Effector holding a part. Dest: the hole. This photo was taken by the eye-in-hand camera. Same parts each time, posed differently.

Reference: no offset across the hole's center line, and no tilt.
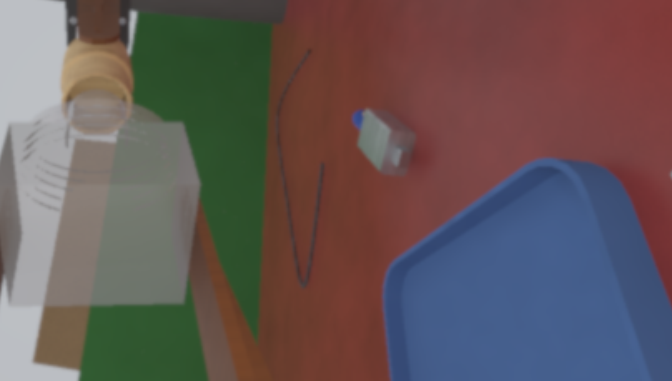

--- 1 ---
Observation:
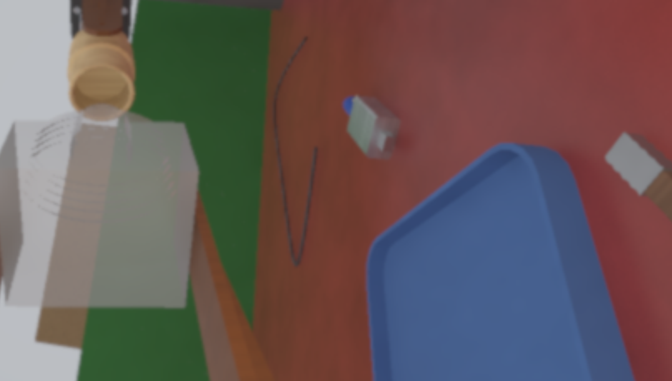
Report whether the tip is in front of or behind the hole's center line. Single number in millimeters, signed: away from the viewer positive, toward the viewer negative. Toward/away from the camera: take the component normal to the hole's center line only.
2.5
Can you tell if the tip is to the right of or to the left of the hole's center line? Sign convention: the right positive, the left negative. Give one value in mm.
0.0
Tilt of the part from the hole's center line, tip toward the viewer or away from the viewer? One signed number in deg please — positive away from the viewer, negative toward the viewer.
9
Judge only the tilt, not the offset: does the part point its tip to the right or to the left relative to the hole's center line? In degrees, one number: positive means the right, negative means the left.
2
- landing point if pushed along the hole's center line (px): [101, 99]

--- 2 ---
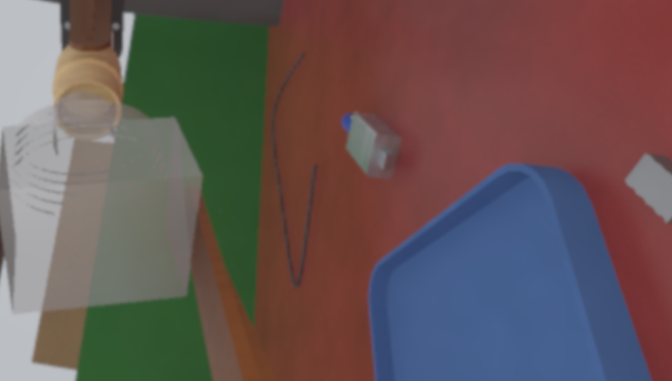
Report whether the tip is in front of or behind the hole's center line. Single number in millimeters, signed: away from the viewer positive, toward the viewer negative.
-4.5
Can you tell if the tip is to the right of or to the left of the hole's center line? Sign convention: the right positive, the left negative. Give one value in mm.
-2.5
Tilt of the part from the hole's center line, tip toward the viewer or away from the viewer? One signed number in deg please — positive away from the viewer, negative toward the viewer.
1
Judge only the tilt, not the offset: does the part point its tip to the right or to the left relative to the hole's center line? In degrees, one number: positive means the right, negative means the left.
-6
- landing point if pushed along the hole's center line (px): [81, 102]

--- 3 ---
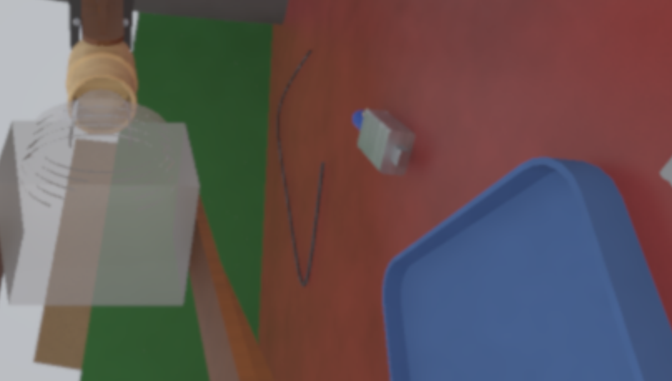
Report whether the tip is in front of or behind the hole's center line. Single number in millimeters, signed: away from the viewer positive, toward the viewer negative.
-2.2
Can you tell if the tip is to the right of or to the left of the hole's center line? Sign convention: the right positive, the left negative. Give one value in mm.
-0.4
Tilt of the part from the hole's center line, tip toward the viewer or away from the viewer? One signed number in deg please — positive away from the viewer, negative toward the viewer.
0
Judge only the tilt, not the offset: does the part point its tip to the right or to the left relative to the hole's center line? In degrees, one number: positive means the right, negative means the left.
2
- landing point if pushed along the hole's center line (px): [101, 102]

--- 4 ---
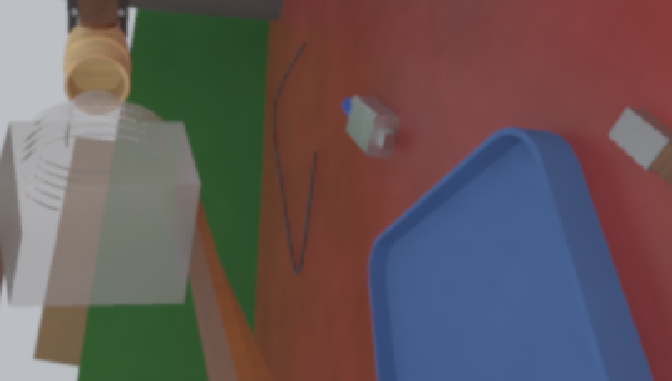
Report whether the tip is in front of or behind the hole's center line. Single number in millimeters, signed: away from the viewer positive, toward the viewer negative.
0.3
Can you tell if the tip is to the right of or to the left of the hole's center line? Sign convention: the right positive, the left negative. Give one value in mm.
0.0
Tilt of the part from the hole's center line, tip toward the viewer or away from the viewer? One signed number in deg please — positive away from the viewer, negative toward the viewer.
0
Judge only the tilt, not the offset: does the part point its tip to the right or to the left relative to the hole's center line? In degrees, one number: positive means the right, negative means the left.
0
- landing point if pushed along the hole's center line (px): [96, 86]

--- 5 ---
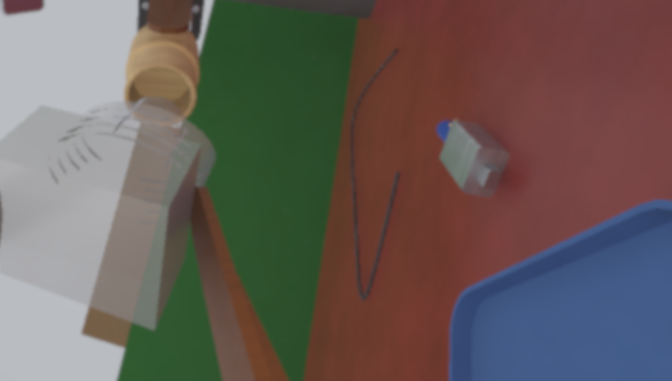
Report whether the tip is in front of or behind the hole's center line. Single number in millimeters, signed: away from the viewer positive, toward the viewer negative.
5.6
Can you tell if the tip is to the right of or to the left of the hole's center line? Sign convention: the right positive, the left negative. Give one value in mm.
0.8
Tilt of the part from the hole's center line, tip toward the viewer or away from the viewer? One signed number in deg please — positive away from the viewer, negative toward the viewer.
3
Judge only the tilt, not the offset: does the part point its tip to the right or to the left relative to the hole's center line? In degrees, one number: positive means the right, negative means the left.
16
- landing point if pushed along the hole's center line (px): [160, 109]

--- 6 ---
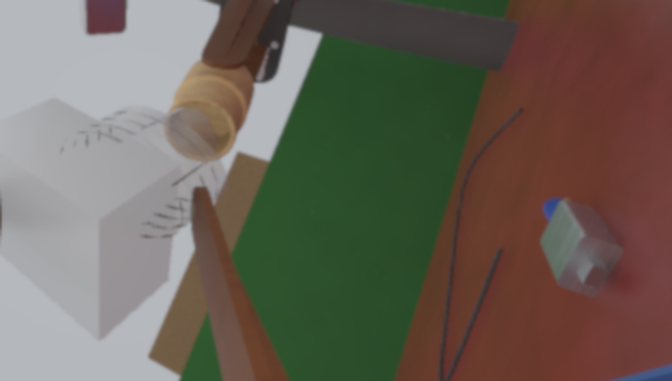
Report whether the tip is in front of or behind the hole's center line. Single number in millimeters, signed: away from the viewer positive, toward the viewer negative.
-5.0
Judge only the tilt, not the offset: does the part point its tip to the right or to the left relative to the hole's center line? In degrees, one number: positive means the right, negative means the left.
22
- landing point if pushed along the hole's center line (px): [199, 120]

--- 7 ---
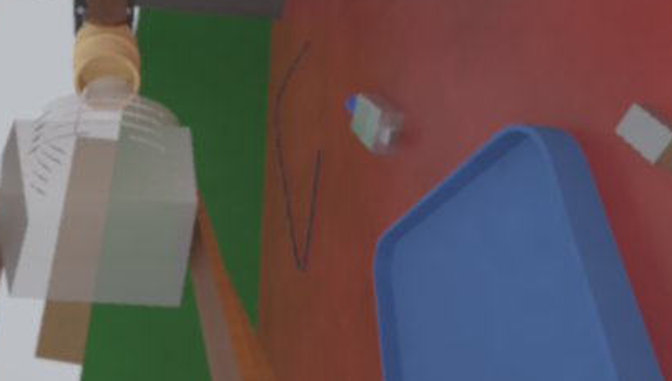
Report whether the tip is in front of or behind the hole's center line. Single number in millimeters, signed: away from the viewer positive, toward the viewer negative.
-5.7
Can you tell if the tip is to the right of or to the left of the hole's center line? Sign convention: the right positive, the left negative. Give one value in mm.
1.1
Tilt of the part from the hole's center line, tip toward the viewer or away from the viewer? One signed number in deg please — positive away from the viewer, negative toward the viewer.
-6
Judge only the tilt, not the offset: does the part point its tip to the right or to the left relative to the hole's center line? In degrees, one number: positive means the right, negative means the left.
5
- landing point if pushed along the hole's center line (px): [108, 71]
